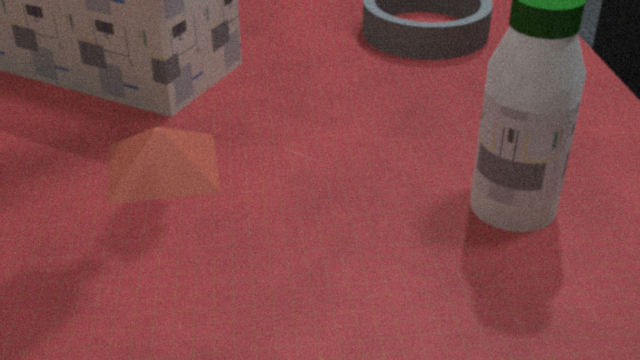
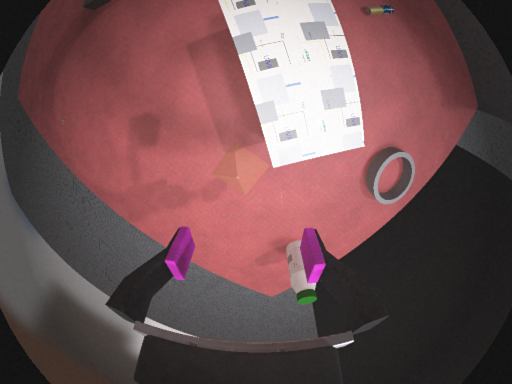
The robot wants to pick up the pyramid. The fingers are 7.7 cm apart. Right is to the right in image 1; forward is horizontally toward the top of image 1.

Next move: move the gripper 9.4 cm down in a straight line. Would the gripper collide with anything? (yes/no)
no
